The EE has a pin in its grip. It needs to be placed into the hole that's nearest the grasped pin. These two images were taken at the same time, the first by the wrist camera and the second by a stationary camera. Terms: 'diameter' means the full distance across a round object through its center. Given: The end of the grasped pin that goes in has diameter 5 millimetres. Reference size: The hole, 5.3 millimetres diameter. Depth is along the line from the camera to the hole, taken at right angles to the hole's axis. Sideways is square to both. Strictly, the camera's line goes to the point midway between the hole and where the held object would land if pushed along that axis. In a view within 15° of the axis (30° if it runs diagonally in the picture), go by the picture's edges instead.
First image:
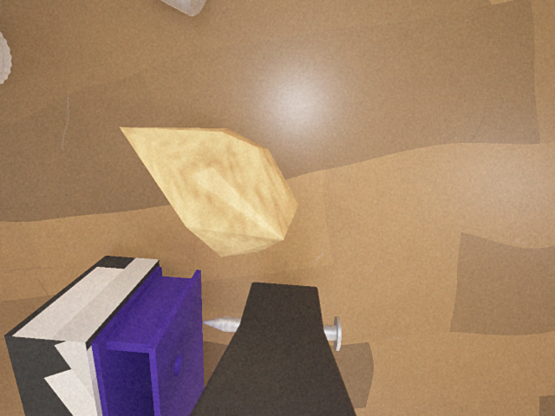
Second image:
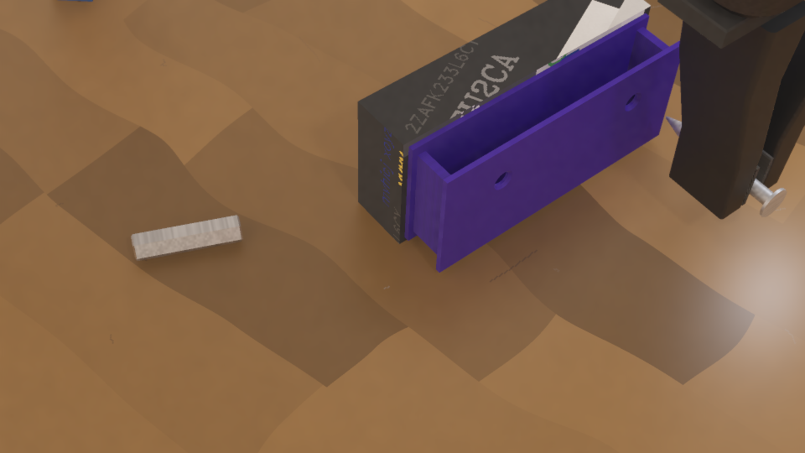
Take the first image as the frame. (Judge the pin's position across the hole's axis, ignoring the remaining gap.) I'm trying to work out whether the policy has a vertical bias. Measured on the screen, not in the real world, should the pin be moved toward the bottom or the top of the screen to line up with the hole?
Bottom
